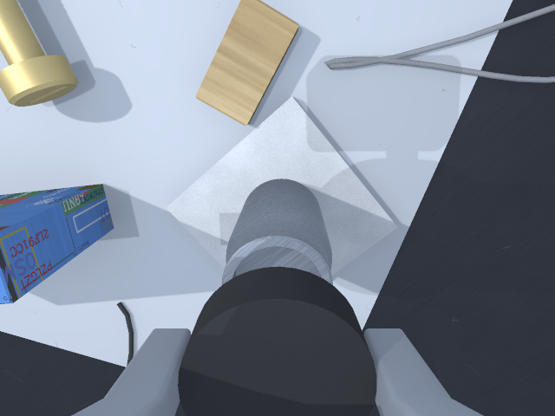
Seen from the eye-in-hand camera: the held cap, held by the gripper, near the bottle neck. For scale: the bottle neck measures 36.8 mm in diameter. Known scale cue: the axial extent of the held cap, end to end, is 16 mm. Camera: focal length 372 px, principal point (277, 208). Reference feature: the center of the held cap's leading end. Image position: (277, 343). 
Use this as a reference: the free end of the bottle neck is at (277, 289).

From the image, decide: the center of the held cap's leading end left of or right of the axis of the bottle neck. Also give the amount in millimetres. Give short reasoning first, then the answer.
Leading end at (277, 343), bottle neck at (277, 289)
Gap along the axis ≈ 28.2 mm
Pushed straight on, it lands at (280, 288)
Its miss has a component of 3.0 px right
Scale that way ≈ 3.05 px/mm
Offset = 3.0 / 3.05 = 1.0 mm
=> Right, 1.0 mm
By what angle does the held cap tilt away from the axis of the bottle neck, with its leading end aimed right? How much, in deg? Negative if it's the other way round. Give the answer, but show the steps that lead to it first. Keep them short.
Leading end at (277, 343)
10 mm back along its center line: (277, 369)
If it were straight, that would be at (276, 370)
The difference has a component of 1.2 px right
At about 4.36 px/mm, that's 1.2 / 4.36 = 0.3 mm
Its back end leans asin(0.3 / 10) = 2° that way, so its leading end points left
=> -2
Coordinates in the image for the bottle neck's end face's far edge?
(274, 335)
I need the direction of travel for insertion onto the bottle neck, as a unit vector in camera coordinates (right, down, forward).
[0.03, -0.28, 0.96]
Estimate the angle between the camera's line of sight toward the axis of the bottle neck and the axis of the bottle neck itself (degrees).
29°
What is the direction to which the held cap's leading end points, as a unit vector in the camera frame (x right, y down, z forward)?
[0.00, -0.25, 0.97]
